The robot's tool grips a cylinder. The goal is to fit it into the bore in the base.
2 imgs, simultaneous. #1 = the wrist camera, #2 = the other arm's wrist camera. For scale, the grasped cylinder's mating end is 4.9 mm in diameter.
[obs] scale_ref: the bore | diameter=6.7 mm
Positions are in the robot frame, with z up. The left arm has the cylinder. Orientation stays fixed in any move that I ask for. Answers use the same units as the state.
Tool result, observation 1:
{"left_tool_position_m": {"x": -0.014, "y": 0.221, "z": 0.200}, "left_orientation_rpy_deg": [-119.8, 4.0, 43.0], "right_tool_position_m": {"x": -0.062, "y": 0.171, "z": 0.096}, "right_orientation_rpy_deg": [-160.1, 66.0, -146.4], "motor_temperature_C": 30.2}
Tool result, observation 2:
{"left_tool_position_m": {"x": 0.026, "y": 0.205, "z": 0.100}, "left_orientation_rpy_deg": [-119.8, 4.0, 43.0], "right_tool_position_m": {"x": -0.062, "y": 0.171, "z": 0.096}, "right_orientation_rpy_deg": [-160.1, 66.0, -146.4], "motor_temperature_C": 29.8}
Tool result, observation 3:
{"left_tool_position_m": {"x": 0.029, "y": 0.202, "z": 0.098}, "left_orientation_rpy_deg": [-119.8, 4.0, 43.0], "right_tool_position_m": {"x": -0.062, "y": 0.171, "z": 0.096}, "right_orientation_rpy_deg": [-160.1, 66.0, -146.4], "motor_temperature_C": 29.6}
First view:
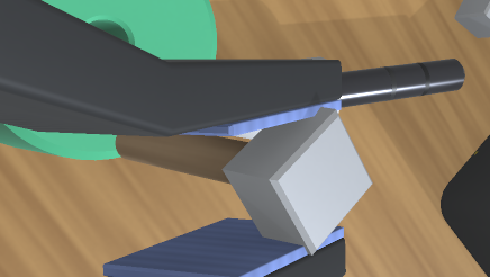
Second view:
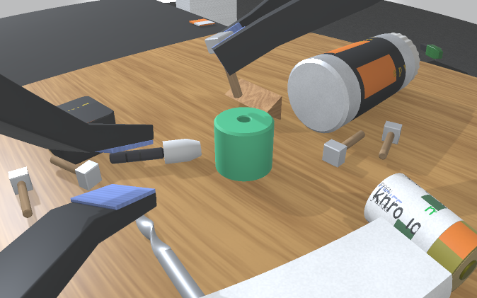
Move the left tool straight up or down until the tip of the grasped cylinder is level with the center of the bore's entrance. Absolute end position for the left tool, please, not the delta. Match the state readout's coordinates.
{"x": 0.029, "y": 0.202, "z": 0.091}

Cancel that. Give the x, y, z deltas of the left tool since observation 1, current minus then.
{"x": 0.043, "y": -0.019, "z": -0.102}

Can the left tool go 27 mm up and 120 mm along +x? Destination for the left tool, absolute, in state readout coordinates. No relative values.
{"x": 0.149, "y": 0.202, "z": 0.125}

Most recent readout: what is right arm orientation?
[-160.1, 66.0, -146.4]
